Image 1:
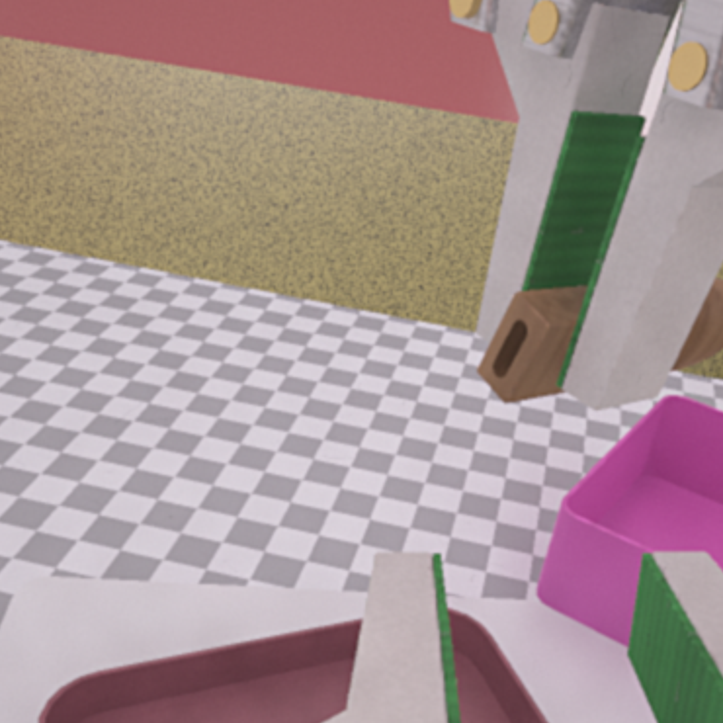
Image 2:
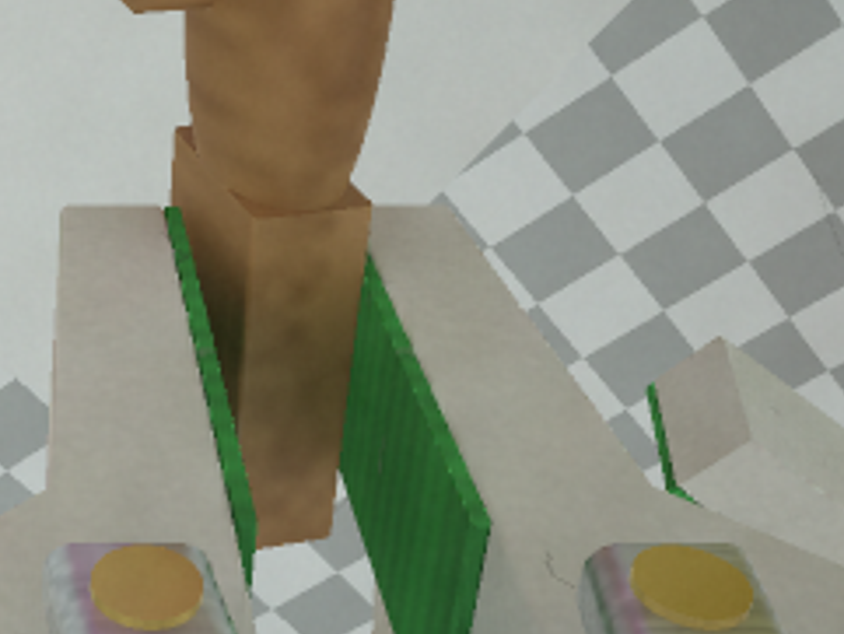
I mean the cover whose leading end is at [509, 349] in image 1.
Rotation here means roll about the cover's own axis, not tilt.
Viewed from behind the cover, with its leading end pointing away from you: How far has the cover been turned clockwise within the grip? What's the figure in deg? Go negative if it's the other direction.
-14

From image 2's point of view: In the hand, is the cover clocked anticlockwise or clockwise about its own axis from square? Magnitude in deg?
anticlockwise, 14°

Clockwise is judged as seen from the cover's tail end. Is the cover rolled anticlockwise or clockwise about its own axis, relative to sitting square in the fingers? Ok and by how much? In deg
anticlockwise, 14°
